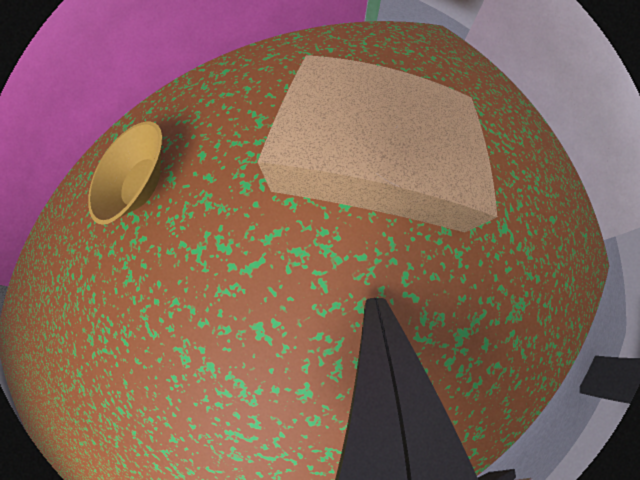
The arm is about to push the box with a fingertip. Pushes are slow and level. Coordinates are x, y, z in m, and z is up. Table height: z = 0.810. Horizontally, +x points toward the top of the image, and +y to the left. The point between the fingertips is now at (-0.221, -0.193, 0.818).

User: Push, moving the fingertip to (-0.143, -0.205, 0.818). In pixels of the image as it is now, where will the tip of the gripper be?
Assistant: (384, 179)

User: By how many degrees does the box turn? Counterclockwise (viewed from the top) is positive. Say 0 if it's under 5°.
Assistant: 0
